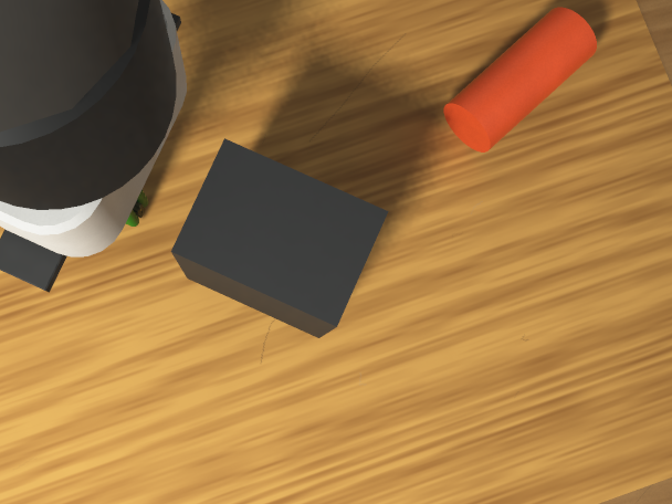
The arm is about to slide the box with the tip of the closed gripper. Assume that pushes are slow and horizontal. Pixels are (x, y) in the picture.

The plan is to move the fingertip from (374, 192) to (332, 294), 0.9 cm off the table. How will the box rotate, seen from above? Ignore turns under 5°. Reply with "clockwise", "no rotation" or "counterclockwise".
clockwise
